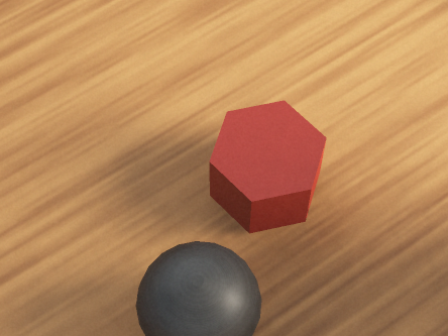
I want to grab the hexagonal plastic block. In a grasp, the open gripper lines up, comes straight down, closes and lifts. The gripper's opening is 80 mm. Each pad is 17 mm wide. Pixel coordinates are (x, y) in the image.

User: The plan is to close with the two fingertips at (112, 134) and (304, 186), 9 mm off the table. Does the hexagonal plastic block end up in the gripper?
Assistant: No.
